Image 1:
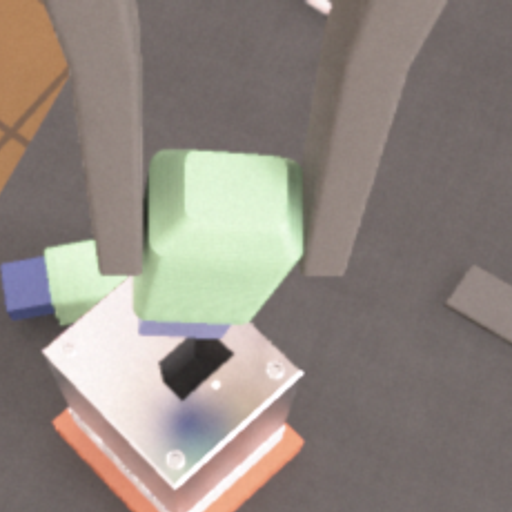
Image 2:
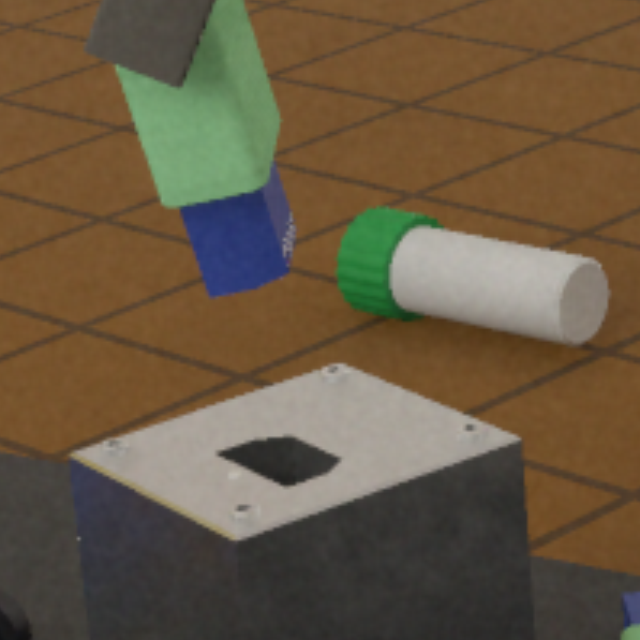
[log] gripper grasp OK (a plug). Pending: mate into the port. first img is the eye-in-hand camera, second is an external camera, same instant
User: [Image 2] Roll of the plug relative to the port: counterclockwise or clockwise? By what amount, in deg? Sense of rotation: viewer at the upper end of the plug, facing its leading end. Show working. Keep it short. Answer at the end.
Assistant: Across its leading end, its midline runs from (217, 268) to (293, 252)
Matched to the port, that would run from (224, 279) to (285, 241)
So it's rolled about 43° clockwise
Final answer: Clockwise, 43 degrees

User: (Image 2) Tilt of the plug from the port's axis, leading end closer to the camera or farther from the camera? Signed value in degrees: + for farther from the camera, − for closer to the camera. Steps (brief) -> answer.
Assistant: If it were straight, the plug would be seen about 71° from end-on
It's seen about 63° from end-on
Its upper end leans 71 - 63 = 8° closer to the camera, so its leading end points farther from the camera
Final answer: 8

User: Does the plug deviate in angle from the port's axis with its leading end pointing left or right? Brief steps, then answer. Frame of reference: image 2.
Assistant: Leading end at (255, 260)
30 mm back along its center line: (199, 92)
If it were straight, that would be at (237, 75)
The difference has a component of 39.2 px left
At about 6.6 px/mm, that's 39.2 / 6.6 = 5.9 mm
Its upper end leans asin(5.9 / 30) = 11° that way, so its leading end points right
Final answer: Right

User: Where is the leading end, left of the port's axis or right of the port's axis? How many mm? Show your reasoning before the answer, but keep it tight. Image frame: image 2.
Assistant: Leading end at (255, 260), port at (283, 458)
Gap along the axis ≈ 32.3 mm
Pushed straight in, it lands at (273, 452)
Its miss has a component of 9.6 px left
Scale that way ≈ 6.35 px/mm
Offset = 9.6 / 6.35 = 1.5 mm
Final answer: Left, 1.5 mm

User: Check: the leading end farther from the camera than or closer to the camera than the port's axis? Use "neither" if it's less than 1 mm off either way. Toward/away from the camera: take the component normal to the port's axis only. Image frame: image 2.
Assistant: Farther

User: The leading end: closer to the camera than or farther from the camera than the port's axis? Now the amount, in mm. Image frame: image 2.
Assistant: Farther, 3.0 mm
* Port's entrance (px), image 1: (192, 362)
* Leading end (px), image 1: (180, 310)
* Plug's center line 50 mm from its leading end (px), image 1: (227, 206)
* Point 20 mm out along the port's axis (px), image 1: (192, 327)
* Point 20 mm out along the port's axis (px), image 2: (272, 340)
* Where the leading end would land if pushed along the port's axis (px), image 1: (182, 369)
